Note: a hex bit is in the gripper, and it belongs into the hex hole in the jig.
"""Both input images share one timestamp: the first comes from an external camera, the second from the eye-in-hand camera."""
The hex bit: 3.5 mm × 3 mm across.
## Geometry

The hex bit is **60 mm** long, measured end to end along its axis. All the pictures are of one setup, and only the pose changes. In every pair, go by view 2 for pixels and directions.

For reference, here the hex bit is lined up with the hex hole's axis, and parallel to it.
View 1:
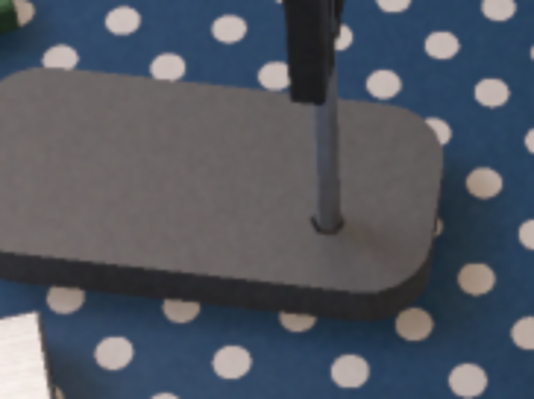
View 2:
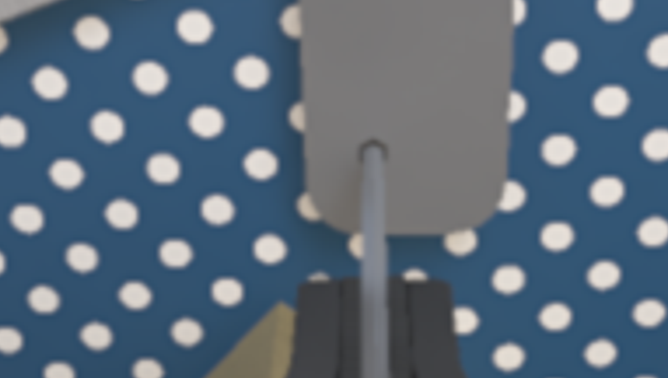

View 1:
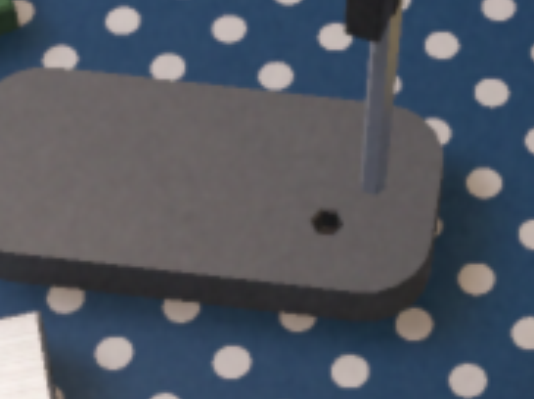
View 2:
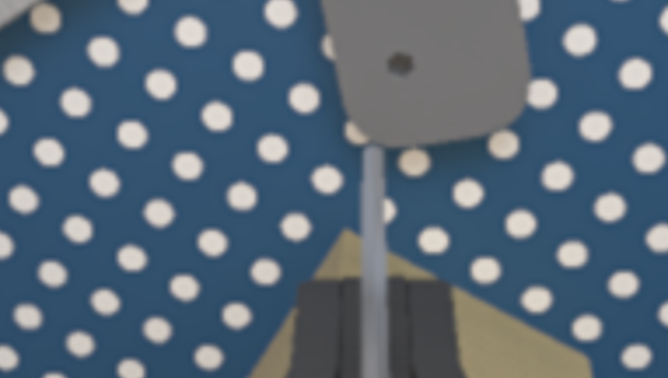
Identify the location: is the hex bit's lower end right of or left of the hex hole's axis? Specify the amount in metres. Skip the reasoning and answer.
0.003 m left
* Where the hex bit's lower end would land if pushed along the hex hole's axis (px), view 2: (378, 110)

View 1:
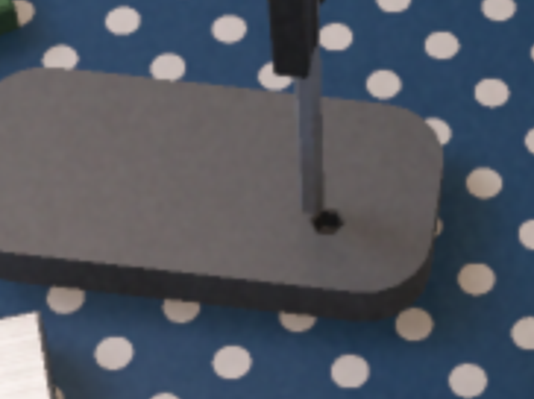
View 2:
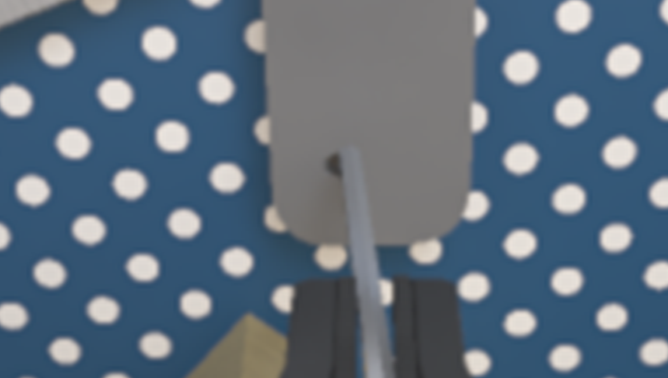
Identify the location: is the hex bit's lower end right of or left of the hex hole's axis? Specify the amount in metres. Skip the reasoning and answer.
0.002 m right
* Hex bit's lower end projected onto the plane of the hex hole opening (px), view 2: (348, 151)

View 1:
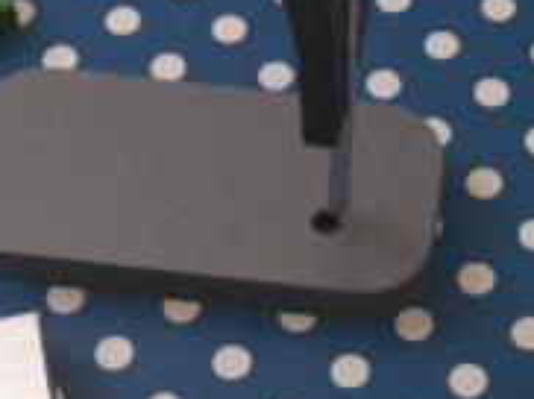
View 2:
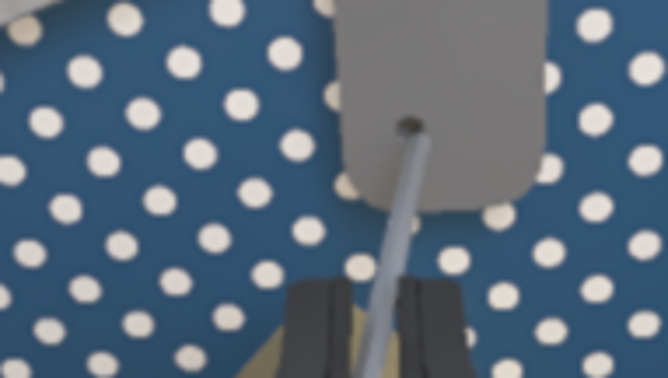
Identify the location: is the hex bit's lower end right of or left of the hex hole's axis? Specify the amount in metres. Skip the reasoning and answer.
0.001 m right
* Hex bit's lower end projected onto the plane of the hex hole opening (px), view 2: (419, 135)
